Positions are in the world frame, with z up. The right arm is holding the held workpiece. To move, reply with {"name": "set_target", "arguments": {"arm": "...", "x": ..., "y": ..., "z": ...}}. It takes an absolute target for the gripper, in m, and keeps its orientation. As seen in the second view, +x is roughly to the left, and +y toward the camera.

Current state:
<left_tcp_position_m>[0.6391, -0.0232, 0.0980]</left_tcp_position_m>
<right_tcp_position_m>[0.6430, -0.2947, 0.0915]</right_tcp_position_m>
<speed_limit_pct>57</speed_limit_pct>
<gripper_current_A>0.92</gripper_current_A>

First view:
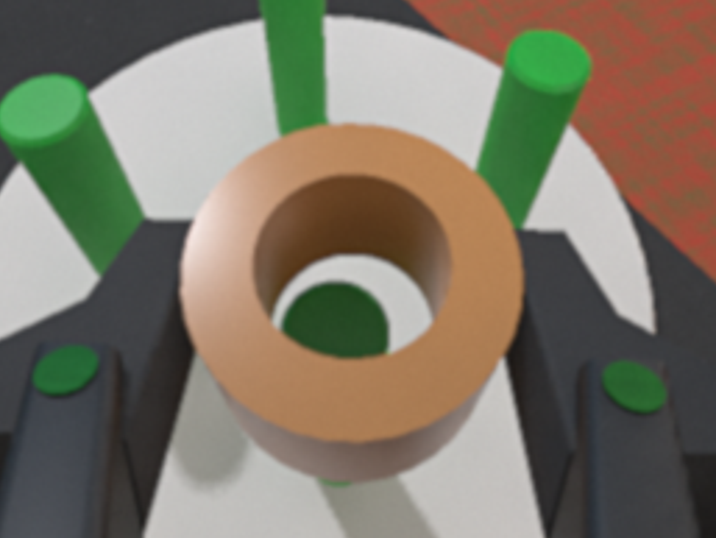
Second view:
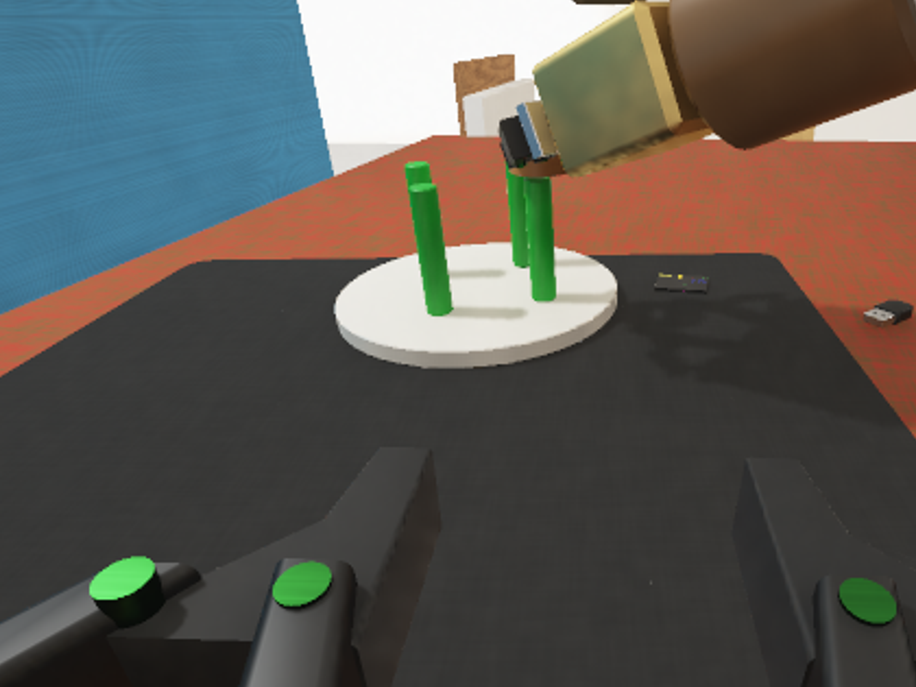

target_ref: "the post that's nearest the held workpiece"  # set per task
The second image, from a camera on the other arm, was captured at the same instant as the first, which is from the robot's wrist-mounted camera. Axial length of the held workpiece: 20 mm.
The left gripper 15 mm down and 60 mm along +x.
{"name": "set_target", "arguments": {"arm": "left", "x": 0.6991, "y": -0.0232, "z": 0.0830}}
